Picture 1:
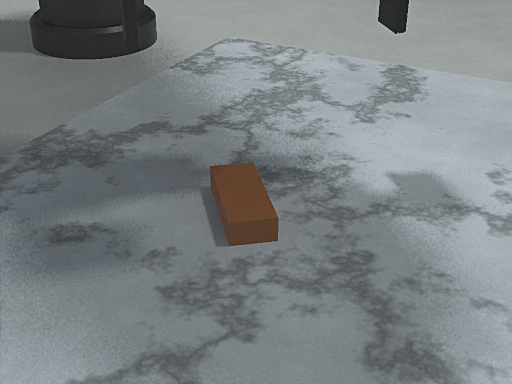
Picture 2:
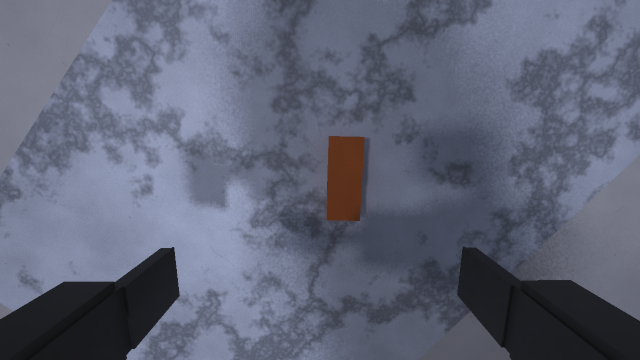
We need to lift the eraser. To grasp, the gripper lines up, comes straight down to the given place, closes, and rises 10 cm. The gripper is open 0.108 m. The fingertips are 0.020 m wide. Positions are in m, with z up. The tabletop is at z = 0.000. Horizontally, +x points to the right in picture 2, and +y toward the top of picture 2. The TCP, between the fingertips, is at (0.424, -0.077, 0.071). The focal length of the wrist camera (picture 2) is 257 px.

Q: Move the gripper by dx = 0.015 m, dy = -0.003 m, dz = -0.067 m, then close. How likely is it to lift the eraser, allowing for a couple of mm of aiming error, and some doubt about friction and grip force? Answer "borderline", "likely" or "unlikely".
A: likely

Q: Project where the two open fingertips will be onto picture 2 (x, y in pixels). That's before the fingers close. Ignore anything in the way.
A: (257, 219) and (425, 218)

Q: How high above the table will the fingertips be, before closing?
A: 0.004 m

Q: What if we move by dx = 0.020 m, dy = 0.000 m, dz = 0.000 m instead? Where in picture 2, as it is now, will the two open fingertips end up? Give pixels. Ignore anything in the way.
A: (228, 271) and (510, 271)
